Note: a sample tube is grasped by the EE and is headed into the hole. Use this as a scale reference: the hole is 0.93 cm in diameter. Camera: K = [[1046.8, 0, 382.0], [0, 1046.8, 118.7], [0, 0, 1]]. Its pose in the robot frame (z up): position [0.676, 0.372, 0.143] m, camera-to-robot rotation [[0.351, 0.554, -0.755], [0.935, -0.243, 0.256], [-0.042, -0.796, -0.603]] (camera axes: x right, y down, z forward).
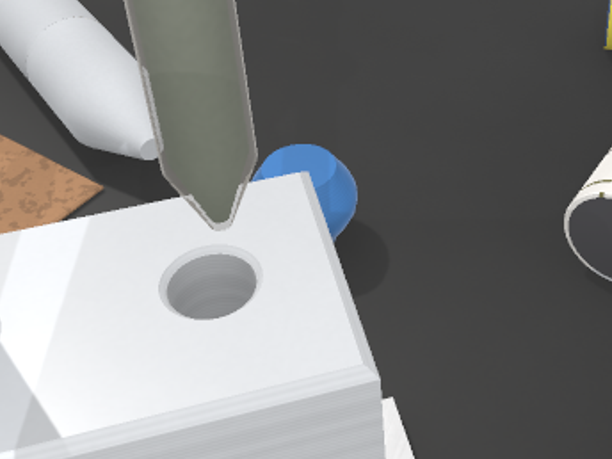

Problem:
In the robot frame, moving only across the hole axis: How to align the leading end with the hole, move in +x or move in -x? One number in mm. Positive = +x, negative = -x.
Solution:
-8
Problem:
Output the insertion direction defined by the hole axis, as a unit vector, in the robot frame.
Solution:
[0.00, 0.00, -1.00]
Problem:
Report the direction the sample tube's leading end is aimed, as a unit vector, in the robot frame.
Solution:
[0.00, 0.00, -1.00]
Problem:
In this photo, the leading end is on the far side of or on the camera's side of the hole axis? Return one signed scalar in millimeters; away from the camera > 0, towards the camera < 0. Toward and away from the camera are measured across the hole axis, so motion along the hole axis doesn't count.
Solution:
-8
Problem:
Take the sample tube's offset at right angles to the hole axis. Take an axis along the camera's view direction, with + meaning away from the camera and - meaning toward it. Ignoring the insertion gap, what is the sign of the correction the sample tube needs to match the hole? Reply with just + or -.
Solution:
+
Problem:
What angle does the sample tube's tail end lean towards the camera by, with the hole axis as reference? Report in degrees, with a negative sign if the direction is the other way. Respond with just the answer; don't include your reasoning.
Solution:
0
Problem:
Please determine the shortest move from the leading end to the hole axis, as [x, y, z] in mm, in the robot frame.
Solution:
[-7.8, -1.2, 0.0]
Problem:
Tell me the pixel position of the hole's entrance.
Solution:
(210, 280)
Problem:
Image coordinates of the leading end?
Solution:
(221, 223)
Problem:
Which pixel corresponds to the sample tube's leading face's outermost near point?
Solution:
(222, 230)
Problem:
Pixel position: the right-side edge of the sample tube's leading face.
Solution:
(232, 220)
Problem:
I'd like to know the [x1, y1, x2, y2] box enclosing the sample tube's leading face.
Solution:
[209, 215, 232, 231]
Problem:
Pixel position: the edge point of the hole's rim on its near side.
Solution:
(216, 313)
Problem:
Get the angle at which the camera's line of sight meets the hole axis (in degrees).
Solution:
45
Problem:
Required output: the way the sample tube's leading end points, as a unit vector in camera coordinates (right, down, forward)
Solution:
[0.04, 0.80, 0.60]
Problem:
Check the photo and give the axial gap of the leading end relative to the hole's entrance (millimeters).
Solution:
14
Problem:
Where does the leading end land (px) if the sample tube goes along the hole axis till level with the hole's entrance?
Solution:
(240, 330)
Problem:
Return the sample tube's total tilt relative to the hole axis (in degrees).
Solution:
0
